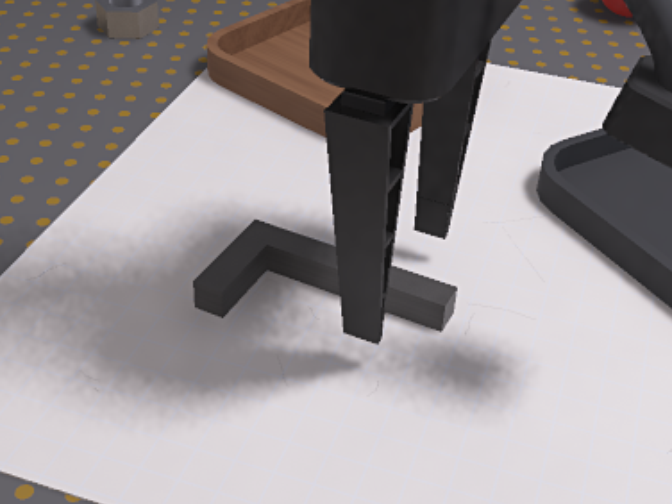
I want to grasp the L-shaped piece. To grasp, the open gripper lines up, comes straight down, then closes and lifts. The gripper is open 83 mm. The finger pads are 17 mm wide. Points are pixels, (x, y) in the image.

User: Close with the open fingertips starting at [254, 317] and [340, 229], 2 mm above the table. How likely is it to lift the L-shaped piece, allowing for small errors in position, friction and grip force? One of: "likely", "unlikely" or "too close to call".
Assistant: likely
